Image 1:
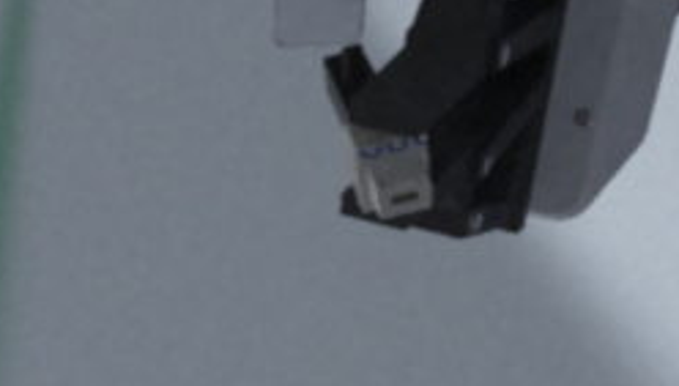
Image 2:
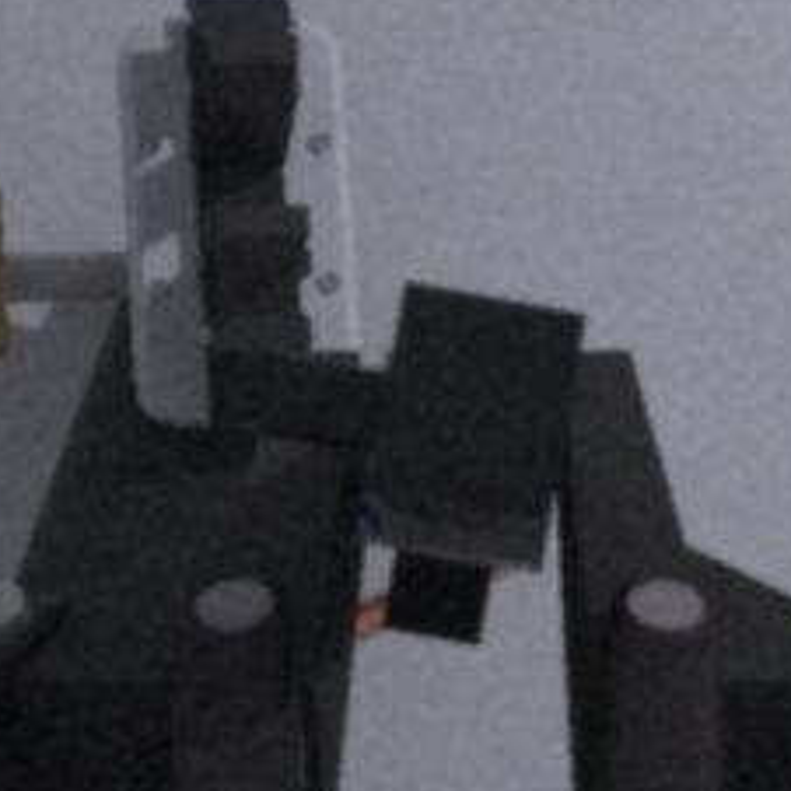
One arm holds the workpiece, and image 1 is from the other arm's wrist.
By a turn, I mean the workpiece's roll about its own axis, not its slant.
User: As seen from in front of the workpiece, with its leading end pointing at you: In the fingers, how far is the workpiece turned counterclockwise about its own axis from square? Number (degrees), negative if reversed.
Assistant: +10.2
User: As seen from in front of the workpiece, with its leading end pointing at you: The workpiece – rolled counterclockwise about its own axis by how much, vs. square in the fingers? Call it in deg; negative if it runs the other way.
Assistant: +10.2
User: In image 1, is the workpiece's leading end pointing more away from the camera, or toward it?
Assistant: Toward
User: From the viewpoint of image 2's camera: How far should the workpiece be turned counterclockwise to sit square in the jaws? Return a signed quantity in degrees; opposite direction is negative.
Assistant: +10.2
